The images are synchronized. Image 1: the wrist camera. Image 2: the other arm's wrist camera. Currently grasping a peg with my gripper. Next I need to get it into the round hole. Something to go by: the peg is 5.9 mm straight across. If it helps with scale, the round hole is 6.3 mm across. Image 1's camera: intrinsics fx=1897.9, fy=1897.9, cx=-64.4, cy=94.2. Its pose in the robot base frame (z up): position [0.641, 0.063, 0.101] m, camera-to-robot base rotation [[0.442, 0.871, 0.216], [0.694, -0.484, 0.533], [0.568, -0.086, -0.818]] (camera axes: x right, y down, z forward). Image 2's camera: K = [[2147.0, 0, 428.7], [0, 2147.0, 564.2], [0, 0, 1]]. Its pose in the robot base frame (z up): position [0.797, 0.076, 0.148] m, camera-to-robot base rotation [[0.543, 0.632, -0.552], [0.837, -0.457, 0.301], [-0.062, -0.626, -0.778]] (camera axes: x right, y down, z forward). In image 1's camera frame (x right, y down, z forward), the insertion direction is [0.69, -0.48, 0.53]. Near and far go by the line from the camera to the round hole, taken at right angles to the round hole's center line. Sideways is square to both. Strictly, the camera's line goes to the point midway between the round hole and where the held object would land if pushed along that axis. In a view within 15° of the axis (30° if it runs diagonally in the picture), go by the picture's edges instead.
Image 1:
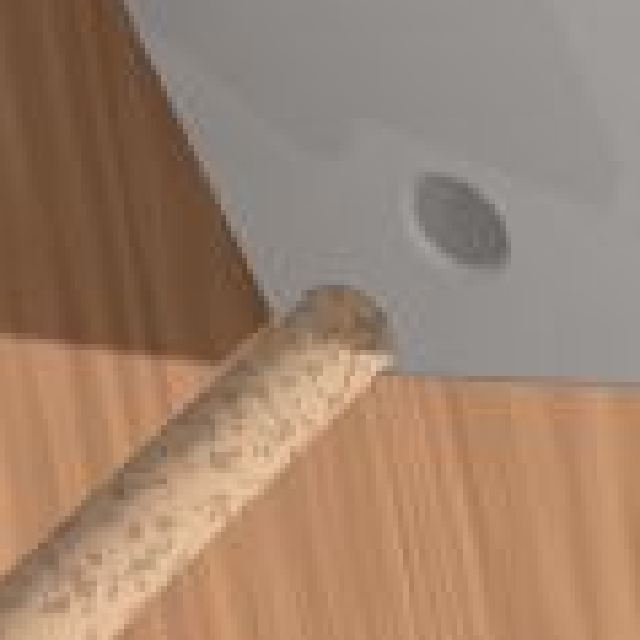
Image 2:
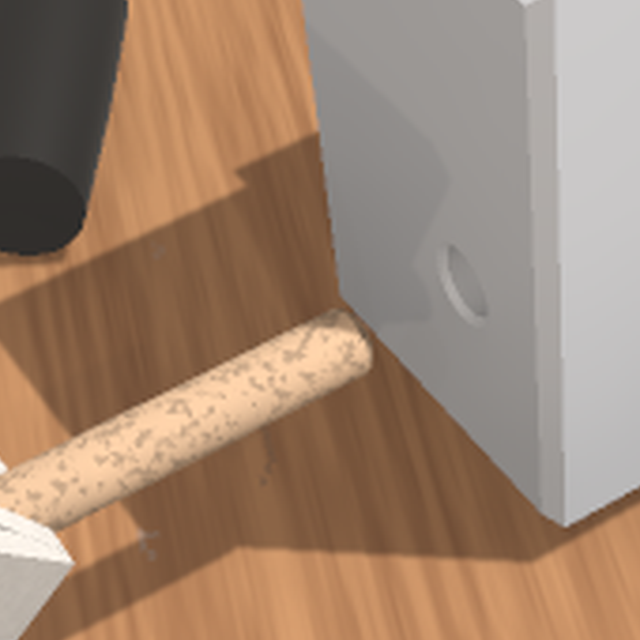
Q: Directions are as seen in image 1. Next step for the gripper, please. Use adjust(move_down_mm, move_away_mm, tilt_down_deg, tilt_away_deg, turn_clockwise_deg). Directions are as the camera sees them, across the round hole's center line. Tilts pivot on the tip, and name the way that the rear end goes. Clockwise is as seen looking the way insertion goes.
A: adjust(-0.1, 0.0, 0, 0, 0)
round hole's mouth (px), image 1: (453, 227)
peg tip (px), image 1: (359, 318)
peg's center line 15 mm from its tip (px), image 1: (196, 474)
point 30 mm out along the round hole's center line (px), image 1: (133, 531)
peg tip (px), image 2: (360, 336)
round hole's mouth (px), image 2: (461, 285)
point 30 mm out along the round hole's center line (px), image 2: (141, 446)
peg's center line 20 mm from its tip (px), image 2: (142, 445)
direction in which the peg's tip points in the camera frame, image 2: [0.84, -0.46, 0.30]
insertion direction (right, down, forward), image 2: [0.84, -0.46, 0.30]
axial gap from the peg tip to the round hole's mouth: 9.9 mm
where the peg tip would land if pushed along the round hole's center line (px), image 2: (462, 285)
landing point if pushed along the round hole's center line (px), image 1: (454, 227)

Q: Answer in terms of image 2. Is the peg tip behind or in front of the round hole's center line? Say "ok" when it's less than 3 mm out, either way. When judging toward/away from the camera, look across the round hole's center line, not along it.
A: ok
